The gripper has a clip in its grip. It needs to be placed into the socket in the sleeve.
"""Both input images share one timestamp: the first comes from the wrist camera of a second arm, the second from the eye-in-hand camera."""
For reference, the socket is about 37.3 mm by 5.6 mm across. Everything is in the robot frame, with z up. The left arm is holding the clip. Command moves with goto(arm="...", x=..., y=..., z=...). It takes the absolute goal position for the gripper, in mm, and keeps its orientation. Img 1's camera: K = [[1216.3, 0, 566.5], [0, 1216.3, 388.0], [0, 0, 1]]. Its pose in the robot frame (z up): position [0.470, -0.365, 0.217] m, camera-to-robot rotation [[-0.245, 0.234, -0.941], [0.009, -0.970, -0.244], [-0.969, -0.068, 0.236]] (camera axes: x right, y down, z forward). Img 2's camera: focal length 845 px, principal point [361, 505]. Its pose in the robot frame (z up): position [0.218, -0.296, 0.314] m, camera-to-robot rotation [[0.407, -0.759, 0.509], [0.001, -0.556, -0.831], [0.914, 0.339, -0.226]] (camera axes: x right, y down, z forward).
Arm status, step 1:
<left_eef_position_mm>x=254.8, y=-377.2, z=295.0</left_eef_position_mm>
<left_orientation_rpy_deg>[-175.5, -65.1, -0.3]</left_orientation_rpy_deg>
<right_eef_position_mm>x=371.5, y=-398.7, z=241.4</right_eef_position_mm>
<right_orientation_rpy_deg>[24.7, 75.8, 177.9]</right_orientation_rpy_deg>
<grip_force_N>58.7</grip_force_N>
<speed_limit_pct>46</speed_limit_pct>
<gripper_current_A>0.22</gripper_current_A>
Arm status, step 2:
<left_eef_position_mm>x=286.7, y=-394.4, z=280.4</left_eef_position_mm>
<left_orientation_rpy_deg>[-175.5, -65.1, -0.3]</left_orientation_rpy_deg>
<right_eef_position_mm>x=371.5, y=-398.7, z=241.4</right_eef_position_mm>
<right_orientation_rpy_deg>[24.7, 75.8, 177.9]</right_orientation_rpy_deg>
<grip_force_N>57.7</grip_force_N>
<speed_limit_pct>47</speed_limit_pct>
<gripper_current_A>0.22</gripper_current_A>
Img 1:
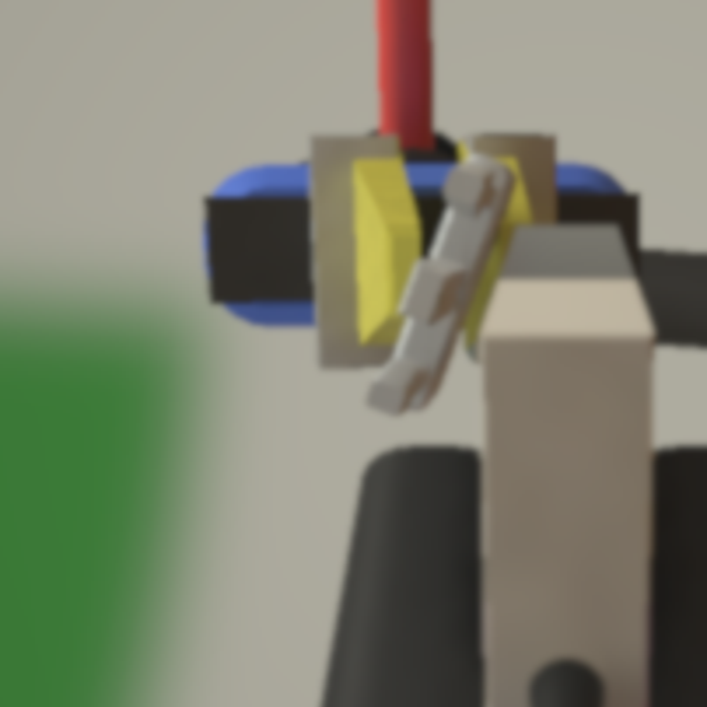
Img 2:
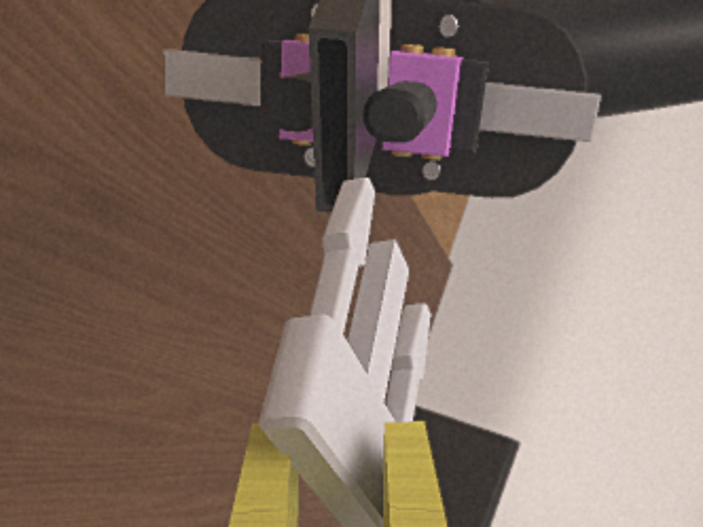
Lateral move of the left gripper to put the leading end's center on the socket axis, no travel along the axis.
goto(arm="left", x=282.2, y=-401.0, z=262.6)
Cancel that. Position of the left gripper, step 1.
x=254.8, y=-377.2, z=295.0
